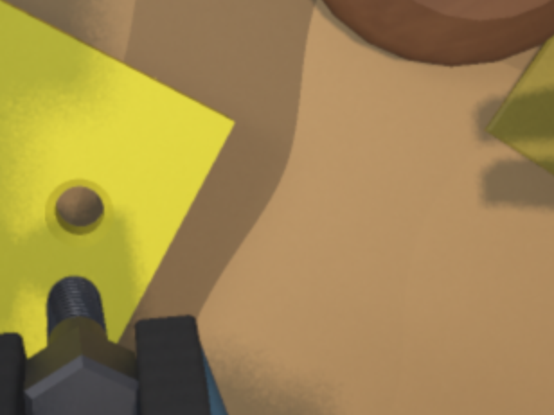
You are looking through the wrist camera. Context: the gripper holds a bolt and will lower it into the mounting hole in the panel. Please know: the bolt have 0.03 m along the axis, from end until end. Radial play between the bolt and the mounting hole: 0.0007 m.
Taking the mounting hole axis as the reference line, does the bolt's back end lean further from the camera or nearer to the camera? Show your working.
Tip at [73, 300]
20 mm back along its center line: [80, 374]
If it were straight, that would be at [66, 364]
The difference has a component of 7.8 px further from the camera
At about 8.31 px/mm, that's 7.8 / 8.31 = 0.9 mm
Its back end leans asin(0.9 / 20) = 3° that way, so its tip points nearer to the camera
Answer: further
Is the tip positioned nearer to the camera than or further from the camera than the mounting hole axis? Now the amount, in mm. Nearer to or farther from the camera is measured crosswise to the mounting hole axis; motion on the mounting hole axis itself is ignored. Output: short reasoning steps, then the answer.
Tip at [73, 300], mounting hole at [79, 213]
Gap along the axis ≈ 37.3 mm
Pushed straight in, it lands at [81, 226]
Its miss has a component of 12.9 px further from the camera
Scale that way ≈ 5.24 px/mm
Offset = 12.9 / 5.24 = 2.5 mm
Answer: 2.5 mm further
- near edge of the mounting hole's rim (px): [82, 188]
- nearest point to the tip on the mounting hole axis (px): [70, 283]
